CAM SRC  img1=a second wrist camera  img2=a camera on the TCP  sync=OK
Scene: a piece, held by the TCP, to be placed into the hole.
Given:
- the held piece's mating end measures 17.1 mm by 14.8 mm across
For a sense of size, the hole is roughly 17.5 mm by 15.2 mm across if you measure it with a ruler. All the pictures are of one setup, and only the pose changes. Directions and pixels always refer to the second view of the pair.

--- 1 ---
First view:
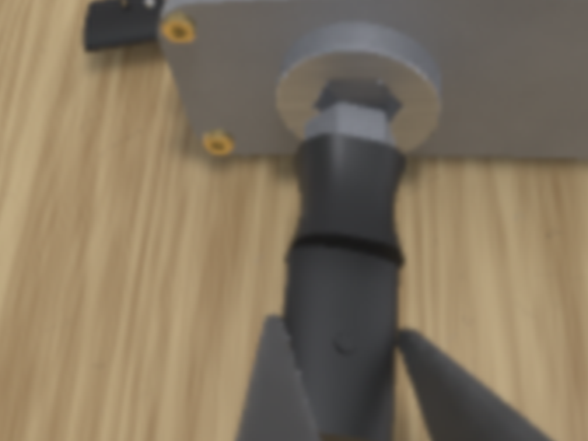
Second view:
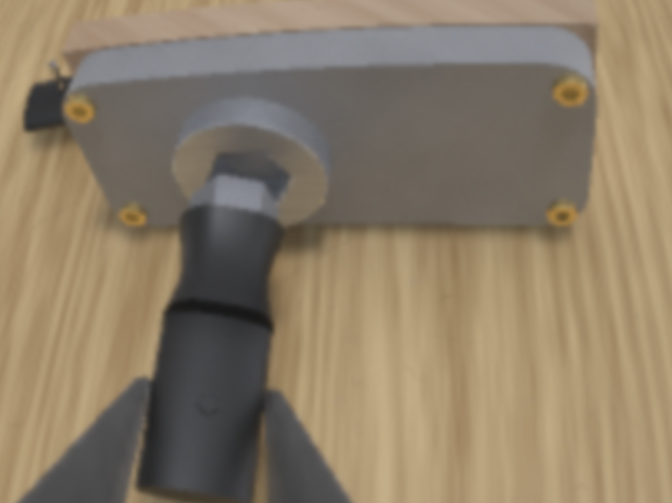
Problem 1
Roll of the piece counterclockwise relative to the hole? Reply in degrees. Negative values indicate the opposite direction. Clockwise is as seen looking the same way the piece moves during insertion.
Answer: -22

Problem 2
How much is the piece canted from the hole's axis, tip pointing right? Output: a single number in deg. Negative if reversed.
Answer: -4

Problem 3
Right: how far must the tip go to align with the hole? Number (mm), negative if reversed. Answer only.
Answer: 1.6

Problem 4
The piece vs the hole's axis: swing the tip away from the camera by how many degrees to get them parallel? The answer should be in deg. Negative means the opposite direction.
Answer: 4
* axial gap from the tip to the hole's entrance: 8.9 mm

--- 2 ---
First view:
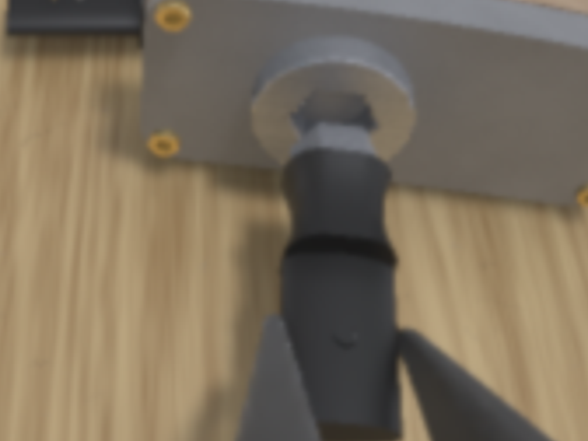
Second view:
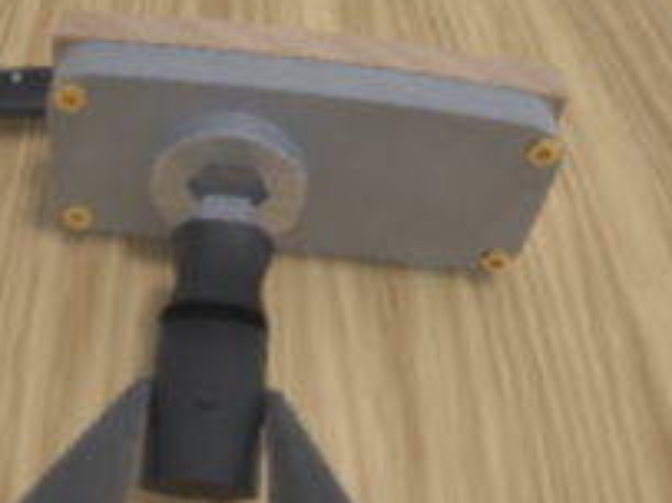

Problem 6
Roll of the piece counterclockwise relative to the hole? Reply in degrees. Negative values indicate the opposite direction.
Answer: 0

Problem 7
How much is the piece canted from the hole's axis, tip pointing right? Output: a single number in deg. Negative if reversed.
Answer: 0

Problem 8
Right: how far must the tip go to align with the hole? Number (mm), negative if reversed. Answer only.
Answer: 0.0

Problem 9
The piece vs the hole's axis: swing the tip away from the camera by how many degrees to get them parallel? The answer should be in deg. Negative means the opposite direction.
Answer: 0
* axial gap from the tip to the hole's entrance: 8.1 mm

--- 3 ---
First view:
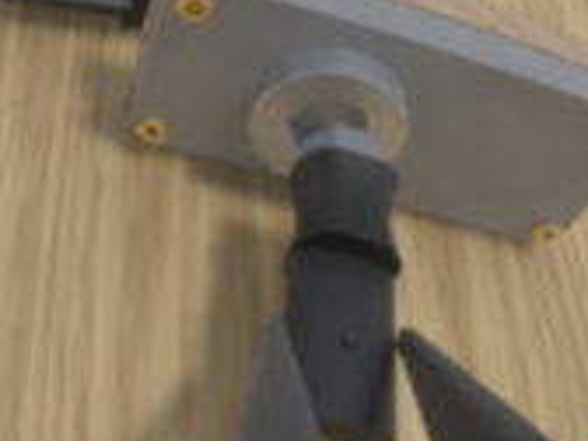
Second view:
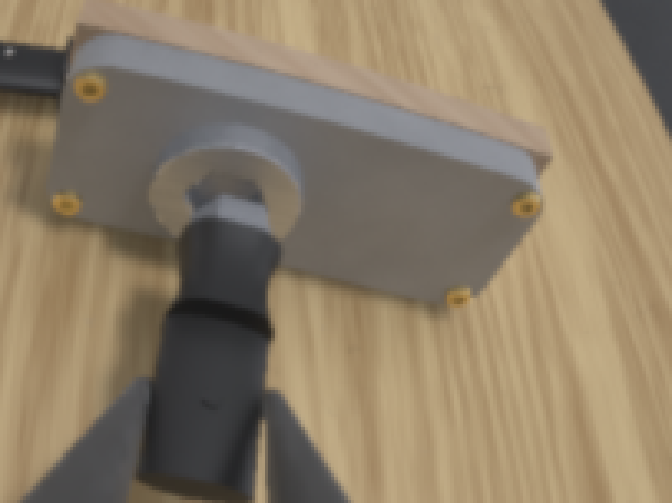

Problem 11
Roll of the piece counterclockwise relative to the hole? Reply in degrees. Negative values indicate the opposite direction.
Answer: 0

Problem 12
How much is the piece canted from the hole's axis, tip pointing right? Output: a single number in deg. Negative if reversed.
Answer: 2

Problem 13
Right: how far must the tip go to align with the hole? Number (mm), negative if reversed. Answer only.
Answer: -1.8

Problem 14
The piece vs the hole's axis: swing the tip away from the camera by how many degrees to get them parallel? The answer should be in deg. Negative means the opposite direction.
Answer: 0
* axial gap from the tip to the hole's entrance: 9.7 mm

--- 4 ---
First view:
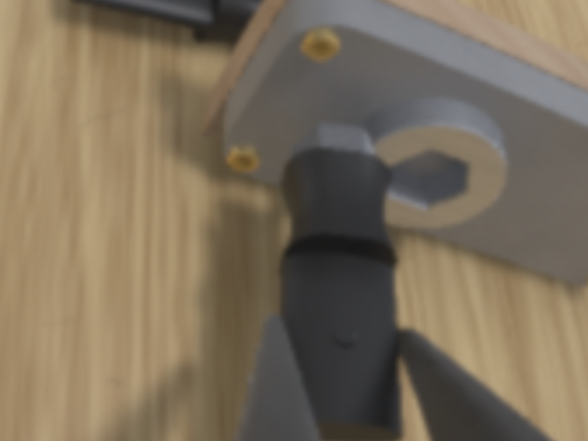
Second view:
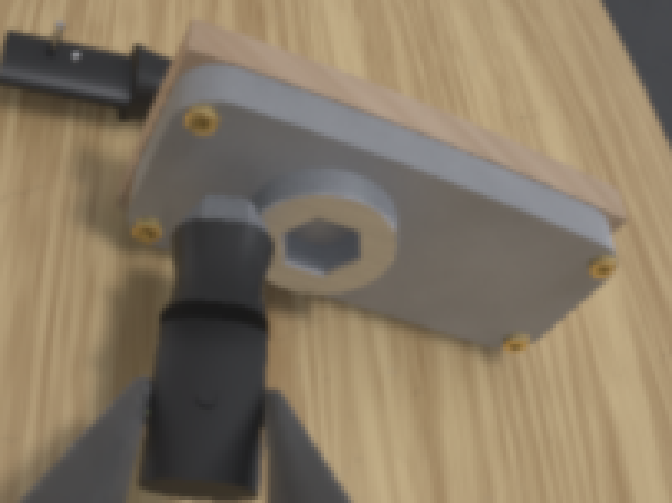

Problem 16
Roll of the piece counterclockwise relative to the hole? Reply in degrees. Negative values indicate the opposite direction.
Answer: 17

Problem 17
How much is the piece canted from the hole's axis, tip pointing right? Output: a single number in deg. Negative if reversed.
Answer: 1

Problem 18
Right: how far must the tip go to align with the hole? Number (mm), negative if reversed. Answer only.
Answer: 19.6

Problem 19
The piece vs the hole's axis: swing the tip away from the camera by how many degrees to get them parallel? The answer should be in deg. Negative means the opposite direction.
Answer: -2
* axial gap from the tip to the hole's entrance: 0.5 mm

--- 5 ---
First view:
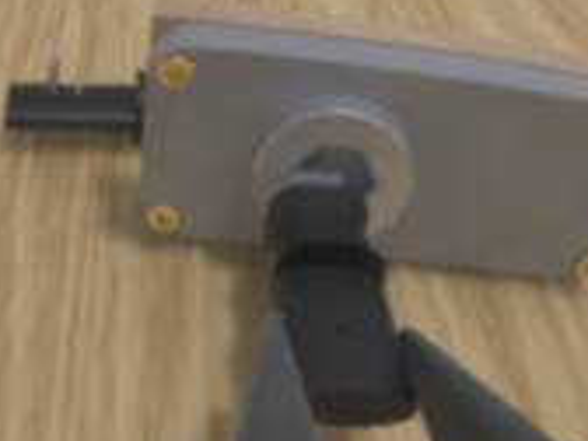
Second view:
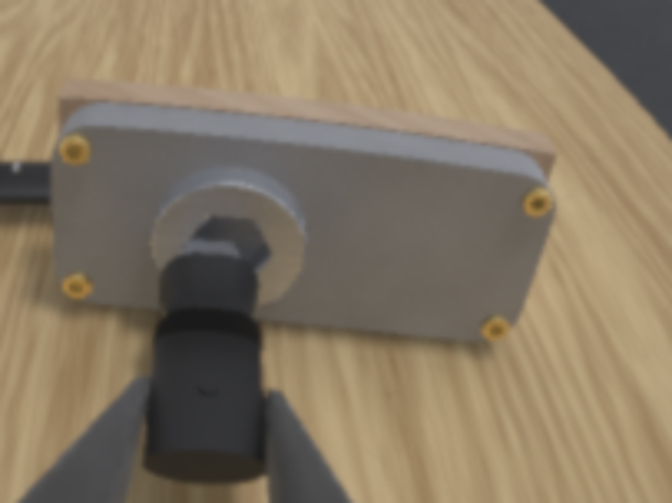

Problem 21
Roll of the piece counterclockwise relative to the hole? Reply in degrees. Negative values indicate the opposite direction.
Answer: 0

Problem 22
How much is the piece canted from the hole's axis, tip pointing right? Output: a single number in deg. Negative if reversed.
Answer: -3

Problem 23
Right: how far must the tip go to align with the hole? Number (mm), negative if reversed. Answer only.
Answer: 3.5

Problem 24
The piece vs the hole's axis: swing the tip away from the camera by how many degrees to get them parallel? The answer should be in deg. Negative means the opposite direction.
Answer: -5
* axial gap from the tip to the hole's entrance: 0.9 mm

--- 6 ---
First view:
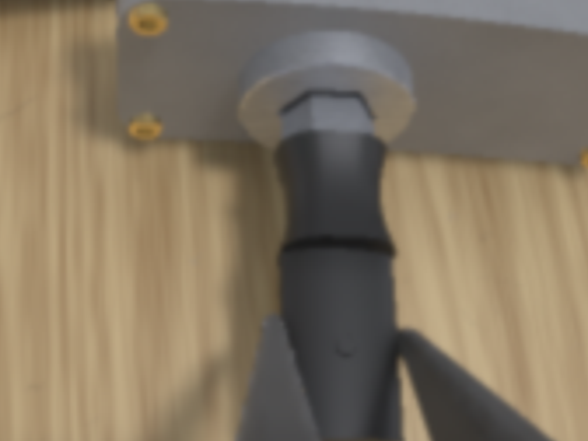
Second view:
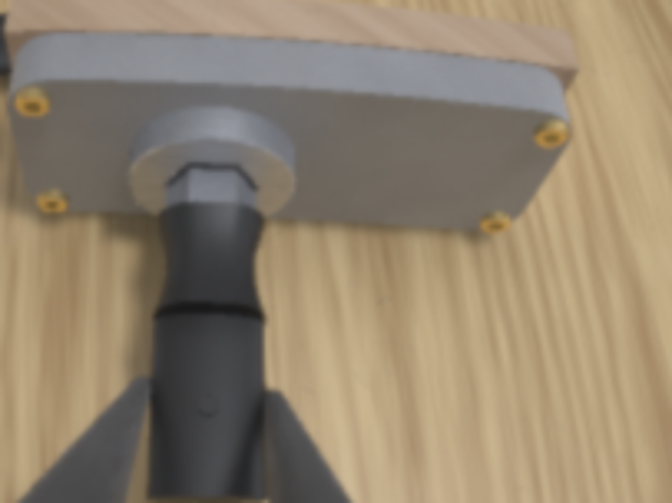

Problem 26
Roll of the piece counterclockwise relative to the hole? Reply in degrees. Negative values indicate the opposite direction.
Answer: 0

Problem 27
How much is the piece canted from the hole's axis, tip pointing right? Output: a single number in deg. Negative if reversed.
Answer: 0

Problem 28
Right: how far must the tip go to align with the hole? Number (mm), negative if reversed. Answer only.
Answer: 0.0

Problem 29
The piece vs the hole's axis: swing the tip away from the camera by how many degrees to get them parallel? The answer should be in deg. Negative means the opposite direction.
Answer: 0
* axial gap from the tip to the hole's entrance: 0.8 mm
